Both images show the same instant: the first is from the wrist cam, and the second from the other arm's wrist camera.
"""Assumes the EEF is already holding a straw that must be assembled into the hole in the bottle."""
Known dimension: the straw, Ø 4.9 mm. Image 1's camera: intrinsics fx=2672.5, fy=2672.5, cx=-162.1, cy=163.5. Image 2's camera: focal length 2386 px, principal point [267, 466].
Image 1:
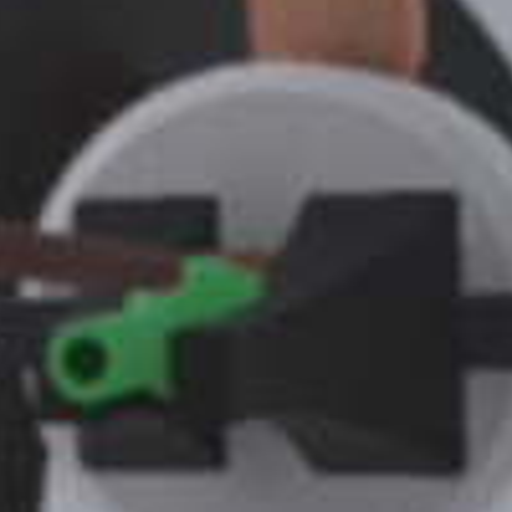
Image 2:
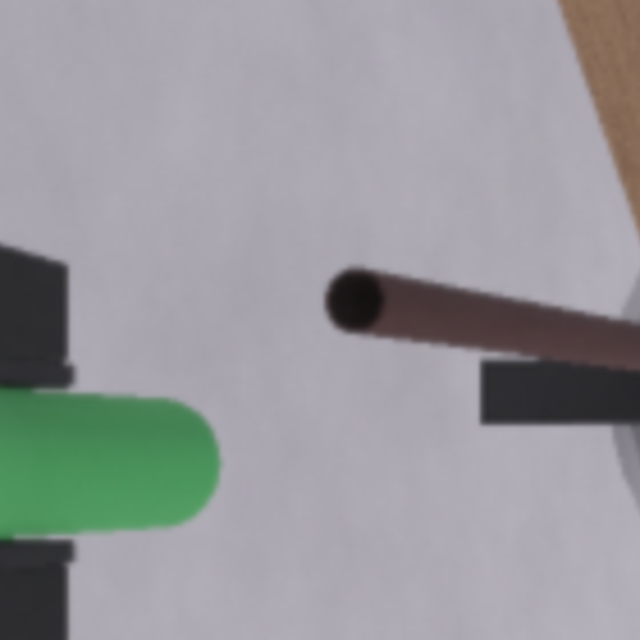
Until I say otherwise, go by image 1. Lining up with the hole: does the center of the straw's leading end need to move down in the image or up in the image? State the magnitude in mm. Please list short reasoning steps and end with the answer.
Tip at [161, 271], hole at [85, 361]
Gap along the axis ≈ 11.6 mm
Pushed straight in, it lands at [185, 267]
Its miss has a component of 96.5 px up in the image
Scale that way ≈ 8.82 px/mm
Offset = 96.5 / 8.82 = 10.9 mm
Answer: Down, 10.9 mm

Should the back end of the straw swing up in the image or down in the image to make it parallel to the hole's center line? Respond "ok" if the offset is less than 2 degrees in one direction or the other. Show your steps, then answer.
Tip at [161, 271]
50 mm back along its center line: [35, 255]
If it were straight, that would be at [34, 294]
The difference has a component of 38.3 px up in the image
At about 10.99 px/mm, that's 38.3 / 10.99 = 3.5 mm
Its back end leans asin(3.5 / 50) = 4° that way, so its tip points down in the image
Answer: Down
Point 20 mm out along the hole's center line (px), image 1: [37, 375]
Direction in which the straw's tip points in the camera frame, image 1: [0.34, 0.07, 0.94]
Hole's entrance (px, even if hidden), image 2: [162, 463]
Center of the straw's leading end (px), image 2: [355, 300]
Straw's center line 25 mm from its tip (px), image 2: [465, 318]
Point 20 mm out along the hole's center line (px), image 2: [258, 463]
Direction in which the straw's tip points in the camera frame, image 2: [-0.40, 0.00, -0.92]
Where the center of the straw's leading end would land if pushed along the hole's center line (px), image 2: [304, 289]
